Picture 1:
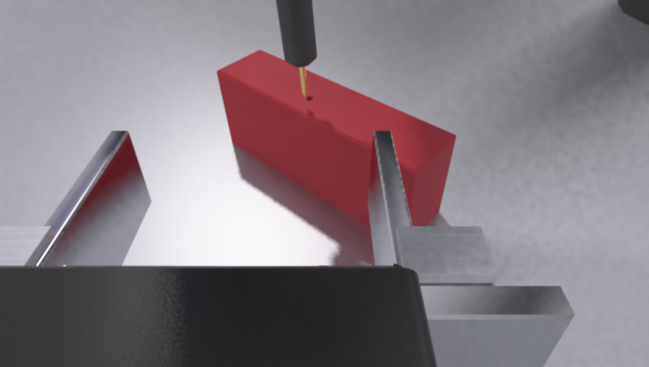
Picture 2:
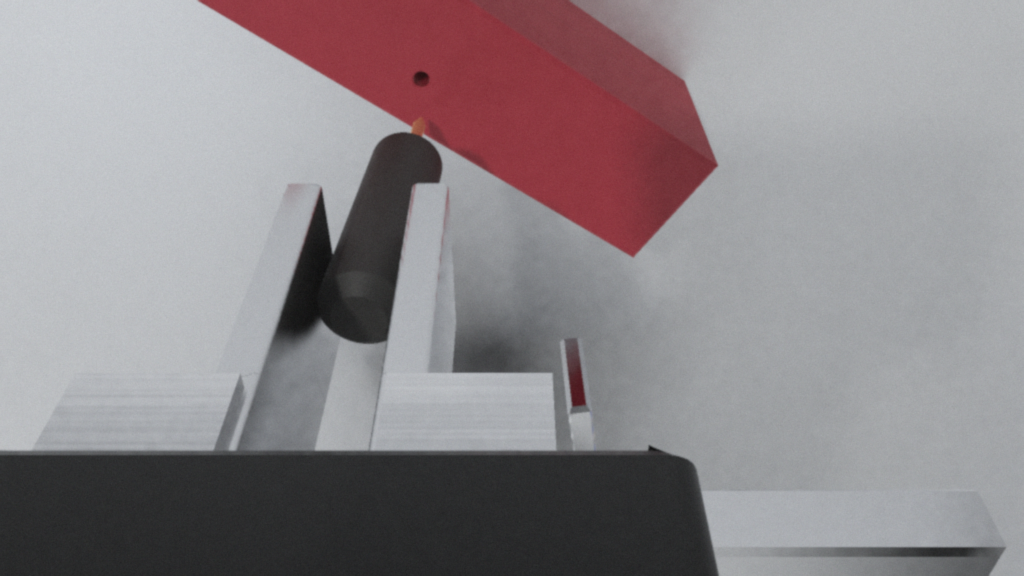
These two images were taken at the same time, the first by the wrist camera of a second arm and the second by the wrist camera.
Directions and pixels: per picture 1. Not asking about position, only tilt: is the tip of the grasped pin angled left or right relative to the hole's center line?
Right
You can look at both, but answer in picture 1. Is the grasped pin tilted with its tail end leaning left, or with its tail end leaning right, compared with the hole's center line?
Left
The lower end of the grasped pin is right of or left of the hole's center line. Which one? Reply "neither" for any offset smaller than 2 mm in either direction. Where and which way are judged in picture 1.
neither
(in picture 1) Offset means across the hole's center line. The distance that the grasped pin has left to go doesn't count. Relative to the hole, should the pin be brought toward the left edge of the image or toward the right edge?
It should be brought toward the right edge.
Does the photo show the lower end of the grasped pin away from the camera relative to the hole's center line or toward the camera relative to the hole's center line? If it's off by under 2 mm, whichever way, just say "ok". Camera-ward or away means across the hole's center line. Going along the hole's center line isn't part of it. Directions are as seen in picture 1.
Toward
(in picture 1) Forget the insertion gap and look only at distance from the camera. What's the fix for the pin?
Move it away from the camera.
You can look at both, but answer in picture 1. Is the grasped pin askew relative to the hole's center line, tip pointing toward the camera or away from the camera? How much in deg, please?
Toward, 1 deg
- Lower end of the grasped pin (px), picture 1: (306, 99)
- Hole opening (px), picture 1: (309, 98)
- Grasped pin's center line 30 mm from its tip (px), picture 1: (295, 14)
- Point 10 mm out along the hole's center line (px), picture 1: (307, 73)
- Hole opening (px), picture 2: (421, 79)
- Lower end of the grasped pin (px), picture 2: (421, 117)
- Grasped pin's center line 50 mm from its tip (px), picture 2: (364, 300)
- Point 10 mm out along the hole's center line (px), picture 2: (415, 105)
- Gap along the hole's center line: 3 mm
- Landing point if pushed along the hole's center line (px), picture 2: (423, 110)
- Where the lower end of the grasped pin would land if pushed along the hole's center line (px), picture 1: (306, 106)
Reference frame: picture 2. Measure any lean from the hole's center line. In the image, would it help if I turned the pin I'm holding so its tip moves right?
No
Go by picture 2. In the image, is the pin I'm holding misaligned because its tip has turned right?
Yes
